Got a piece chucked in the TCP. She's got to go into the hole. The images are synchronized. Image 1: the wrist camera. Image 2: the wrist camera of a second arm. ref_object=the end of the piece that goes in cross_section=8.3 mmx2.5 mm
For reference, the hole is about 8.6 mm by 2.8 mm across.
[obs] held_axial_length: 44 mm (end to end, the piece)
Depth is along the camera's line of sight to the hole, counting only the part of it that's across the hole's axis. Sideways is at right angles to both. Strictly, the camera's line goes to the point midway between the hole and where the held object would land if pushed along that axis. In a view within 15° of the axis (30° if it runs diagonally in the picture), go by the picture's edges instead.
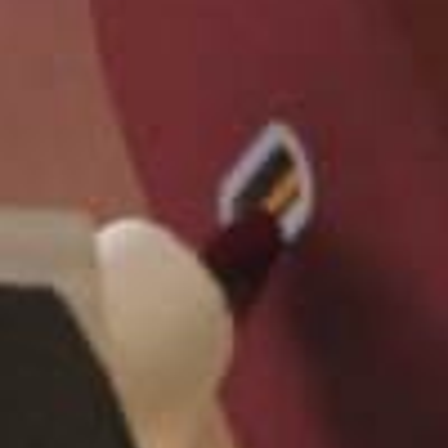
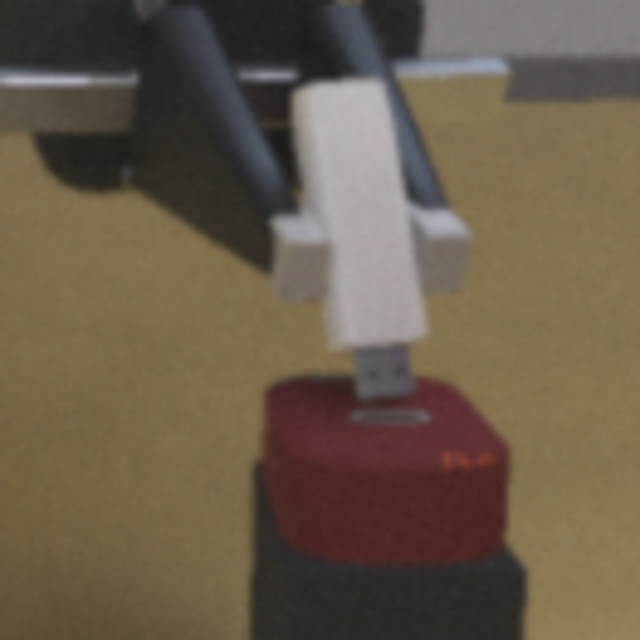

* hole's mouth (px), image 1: [265, 199]
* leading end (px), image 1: [249, 263]
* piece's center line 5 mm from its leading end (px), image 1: [180, 316]
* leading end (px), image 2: [387, 397]
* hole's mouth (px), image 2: [389, 417]
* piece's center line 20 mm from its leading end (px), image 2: [364, 255]
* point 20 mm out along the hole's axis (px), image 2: [394, 272]
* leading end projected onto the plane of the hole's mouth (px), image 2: [386, 412]
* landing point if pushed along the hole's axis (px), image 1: [286, 254]
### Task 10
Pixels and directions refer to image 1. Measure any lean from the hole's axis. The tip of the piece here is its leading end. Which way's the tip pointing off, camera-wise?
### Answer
Away from the camera.
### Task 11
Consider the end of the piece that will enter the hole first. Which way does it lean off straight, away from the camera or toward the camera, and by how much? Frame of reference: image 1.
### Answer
Away from the camera, 14°
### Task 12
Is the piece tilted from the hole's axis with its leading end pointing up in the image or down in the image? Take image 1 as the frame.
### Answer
up
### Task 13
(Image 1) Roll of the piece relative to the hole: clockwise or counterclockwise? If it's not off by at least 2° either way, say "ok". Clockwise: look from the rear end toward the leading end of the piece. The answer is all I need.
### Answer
counterclockwise
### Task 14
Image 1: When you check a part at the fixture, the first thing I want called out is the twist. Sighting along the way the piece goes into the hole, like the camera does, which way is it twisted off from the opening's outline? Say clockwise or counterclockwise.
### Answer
counterclockwise
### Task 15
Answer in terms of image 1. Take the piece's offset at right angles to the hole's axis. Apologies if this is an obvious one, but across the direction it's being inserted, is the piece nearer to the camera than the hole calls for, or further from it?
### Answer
nearer
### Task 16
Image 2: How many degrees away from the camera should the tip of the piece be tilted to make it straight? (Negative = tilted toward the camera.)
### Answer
18°
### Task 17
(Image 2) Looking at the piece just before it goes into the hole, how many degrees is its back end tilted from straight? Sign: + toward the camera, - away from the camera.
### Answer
-18°
